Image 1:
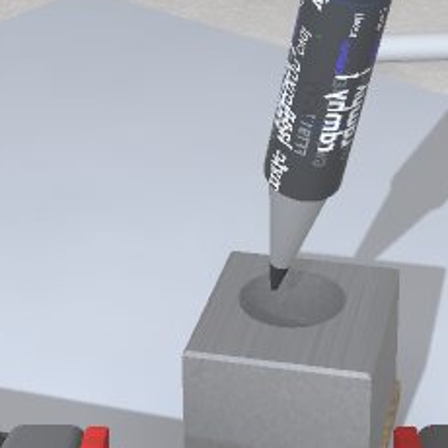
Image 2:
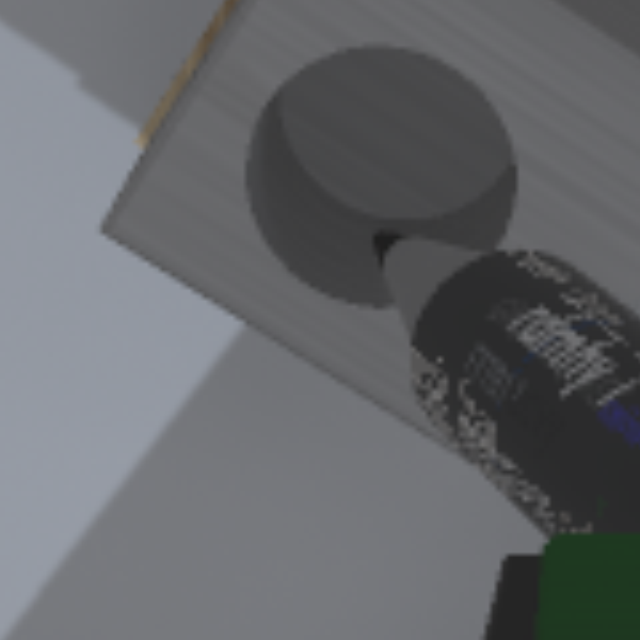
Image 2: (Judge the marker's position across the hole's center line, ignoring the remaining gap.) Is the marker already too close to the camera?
No
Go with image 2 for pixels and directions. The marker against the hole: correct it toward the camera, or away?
toward the camera
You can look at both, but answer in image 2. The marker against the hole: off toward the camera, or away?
away
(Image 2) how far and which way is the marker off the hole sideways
1 mm right
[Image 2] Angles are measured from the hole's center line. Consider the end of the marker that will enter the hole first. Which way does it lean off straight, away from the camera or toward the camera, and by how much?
Away from the camera, 8°
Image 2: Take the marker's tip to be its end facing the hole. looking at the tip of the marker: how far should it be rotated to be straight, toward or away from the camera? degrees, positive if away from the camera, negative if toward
-8°
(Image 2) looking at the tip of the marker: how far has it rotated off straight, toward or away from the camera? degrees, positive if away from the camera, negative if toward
+8°
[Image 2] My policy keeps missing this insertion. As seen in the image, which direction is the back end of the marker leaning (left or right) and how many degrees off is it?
Right, 19 degrees
